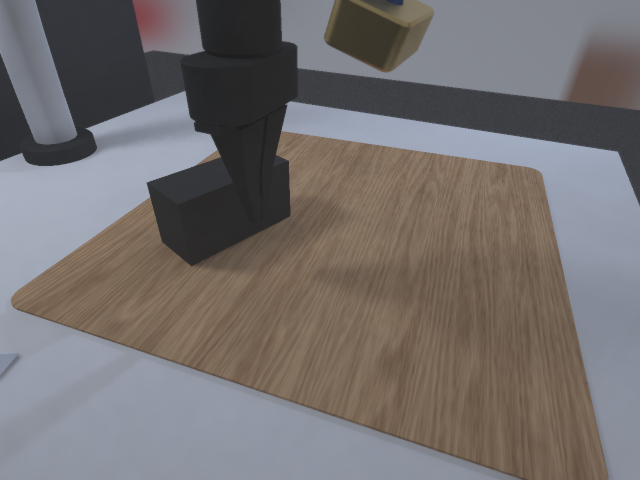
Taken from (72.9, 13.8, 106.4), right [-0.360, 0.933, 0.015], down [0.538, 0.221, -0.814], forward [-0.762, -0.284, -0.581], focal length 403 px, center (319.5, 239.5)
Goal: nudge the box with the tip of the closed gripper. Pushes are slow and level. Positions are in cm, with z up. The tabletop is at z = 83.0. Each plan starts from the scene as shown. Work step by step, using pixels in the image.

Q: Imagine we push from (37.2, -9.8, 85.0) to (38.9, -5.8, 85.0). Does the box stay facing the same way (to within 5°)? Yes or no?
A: Center of mass: (225, 201)
Path: (237, 178) to (261, 192)
Looking along the push, its line passes 5.1 cm left of the center of mass.
Pushing on the left turns it clockwise.
Answer: No

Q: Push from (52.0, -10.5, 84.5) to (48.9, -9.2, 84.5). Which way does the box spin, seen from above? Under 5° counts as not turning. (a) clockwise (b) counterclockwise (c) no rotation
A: Center of mass: (225, 201)
Path: (144, 253) to (179, 237)
The line of the push goes through the center of mass.
That leaves almost no lever to turn it.
Answer: c

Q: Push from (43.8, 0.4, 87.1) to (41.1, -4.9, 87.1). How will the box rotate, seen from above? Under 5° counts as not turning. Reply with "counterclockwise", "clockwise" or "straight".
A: Center of mass: (225, 201)
Path: (294, 208) to (258, 185)
Looking along the push, its line passes 3.5 cm right of the center of mass.
Pushing on the right turns it counterclockwise.
Answer: counterclockwise

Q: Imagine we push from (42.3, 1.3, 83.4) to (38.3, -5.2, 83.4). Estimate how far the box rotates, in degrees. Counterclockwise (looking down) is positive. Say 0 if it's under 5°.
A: Center of mass: (225, 201)
Path: (310, 234) to (269, 203)
Looking along the push, its line passes 5.7 cm right of the center of mass.
Pushing on the right turns it counterclockwise.
Answer: 30
